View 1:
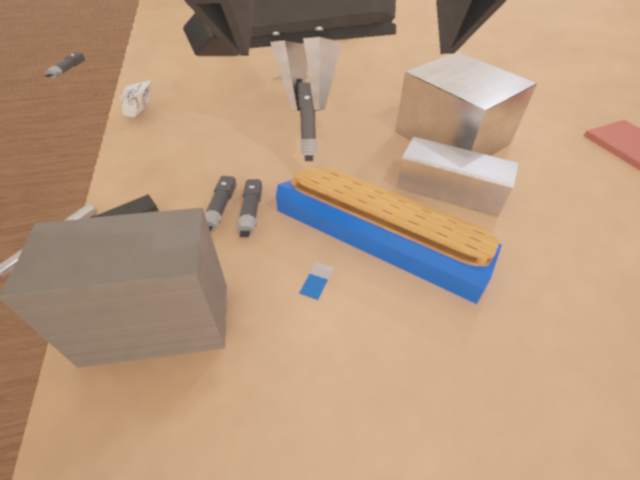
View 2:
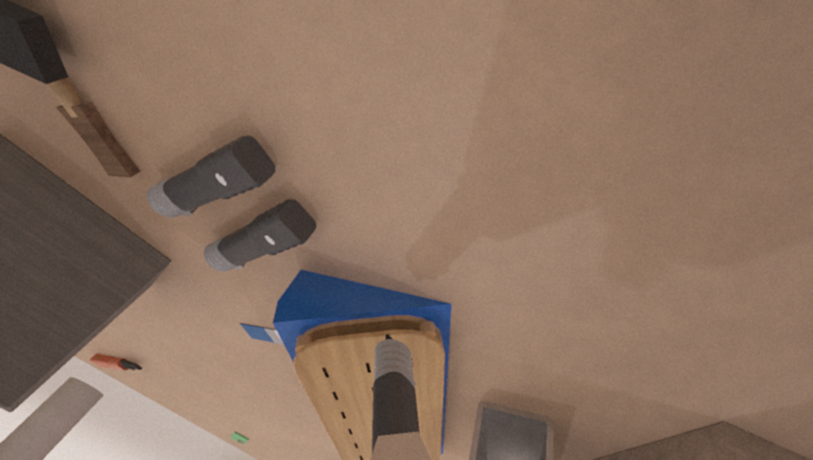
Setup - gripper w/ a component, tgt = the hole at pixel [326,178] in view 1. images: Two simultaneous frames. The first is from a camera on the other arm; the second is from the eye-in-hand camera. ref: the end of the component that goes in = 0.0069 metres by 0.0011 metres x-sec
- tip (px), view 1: [309, 161]
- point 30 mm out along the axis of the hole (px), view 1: [335, 137]
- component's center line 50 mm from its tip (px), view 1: [307, 90]
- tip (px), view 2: [392, 341]
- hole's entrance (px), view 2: [368, 367]
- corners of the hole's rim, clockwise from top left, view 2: [365, 363], [369, 362], [371, 372], [367, 373]
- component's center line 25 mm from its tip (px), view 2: [395, 417]
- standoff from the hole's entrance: 4.2 mm
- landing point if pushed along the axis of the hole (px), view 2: [391, 328]
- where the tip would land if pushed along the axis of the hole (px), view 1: [307, 166]
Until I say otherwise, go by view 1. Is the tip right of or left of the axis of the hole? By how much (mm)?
left, 15.2 mm
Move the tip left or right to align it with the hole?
right
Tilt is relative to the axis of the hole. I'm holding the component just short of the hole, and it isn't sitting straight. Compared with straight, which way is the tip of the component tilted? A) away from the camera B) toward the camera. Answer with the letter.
B
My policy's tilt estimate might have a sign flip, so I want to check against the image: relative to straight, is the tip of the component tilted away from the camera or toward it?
The tip is tilted toward the camera.
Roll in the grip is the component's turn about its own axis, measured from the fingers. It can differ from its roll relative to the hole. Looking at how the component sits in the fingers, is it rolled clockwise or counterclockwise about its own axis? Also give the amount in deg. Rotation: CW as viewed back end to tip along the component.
counterclockwise, 29°
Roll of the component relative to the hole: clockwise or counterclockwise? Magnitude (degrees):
counterclockwise, 29°
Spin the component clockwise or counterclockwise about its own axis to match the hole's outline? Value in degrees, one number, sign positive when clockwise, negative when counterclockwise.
29
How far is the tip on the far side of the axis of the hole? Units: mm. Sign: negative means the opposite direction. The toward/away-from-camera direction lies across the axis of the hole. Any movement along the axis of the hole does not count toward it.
18.9
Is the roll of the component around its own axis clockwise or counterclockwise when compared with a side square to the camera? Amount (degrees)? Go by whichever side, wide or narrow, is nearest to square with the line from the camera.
Unclear from this view: somewhere between 28° clockwise and 24° counterclockwise. I'd look again from closer, or from another side.
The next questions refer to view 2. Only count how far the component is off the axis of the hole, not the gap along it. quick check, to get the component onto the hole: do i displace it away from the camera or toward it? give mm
away from the camera, 22.8 mm
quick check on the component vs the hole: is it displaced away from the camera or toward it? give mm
toward the camera, 22.8 mm
